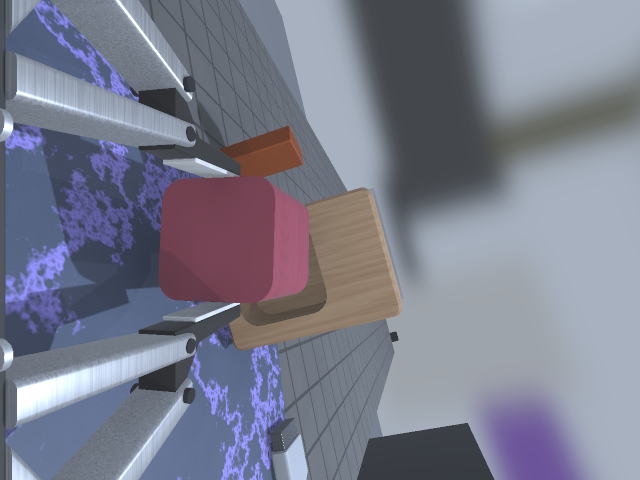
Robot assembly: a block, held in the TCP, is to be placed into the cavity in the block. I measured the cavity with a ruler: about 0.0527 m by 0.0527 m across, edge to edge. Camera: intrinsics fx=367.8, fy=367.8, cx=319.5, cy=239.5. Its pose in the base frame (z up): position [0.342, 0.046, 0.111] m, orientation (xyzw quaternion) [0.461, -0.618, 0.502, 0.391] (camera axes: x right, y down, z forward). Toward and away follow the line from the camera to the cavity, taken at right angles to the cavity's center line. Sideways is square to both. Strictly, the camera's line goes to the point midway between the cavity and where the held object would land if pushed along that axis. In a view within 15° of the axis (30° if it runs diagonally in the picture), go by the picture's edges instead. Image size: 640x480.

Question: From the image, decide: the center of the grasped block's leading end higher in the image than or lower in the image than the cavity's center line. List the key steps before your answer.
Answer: Leading end at (263, 246), cavity at (275, 275)
Gap along the axis ≈ 10.6 mm
Pushed straight in, it lands at (270, 245)
Its miss has a component of 29.7 px up in the image
Scale that way ≈ 1.76 px/mm
Offset = 29.7 / 1.76 = 16.9 mm
Answer: Higher

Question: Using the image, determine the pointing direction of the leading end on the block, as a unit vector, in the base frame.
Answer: [-0.16, -0.99, 0.00]

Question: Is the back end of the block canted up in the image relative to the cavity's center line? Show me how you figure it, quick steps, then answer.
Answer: Leading end at (263, 246)
50 mm back along its center line: (218, 239)
If it were straight, that would be at (223, 257)
The difference has a component of 19.1 px up in the image
At about 2.46 px/mm, that's 19.1 / 2.46 = 7.8 mm
Its back end leans asin(7.8 / 50) = 9° that way, so its leading end points down in the image
Answer: Yes

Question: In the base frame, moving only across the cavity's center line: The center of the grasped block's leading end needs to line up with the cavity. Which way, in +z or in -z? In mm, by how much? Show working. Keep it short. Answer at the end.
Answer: Move down in the image ≈ 16.9 mm, along [-0.99, 0.00, 0.12]
Move away from the camera ≈ 4.0 mm, along [-0.12, 0.00, -0.99]
z: 16.9 × 0.12 + 4.0 × -0.99 = -1.9 mm
Answer: -z, 1.9 mm

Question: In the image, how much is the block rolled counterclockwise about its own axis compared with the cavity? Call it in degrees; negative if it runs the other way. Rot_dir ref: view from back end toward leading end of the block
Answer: -15

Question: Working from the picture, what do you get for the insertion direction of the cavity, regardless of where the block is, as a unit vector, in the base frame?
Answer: [0.00, -1.00, 0.00]

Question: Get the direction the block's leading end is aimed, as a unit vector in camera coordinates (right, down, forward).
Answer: [0.22, 0.08, 0.97]
